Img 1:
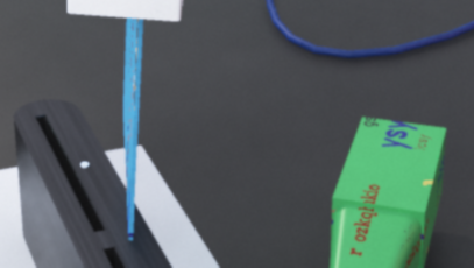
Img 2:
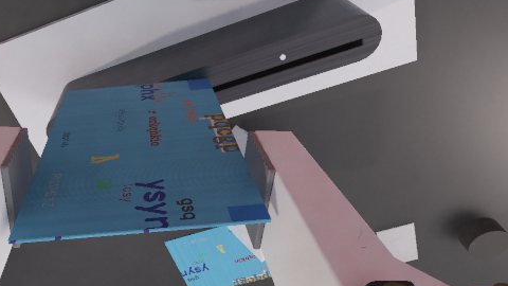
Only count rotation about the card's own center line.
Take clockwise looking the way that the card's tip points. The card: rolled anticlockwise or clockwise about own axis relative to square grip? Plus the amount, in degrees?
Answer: 6.5° anticlockwise
